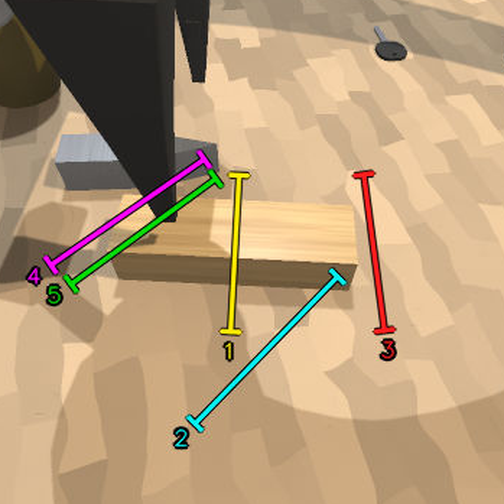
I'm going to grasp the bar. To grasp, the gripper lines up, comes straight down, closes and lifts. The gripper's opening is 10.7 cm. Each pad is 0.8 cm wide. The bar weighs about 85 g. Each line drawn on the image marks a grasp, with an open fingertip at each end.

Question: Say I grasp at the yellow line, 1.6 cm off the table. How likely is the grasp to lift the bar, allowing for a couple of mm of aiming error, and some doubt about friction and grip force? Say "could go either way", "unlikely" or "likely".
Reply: likely
